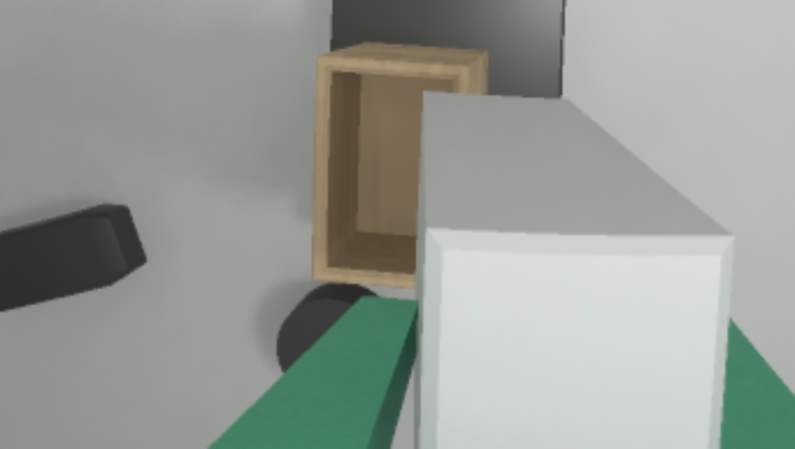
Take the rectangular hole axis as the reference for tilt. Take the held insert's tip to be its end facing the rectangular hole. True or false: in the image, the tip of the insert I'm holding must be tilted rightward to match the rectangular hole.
True
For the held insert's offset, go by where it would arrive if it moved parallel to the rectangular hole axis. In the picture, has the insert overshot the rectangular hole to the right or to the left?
It has overshot to the right.
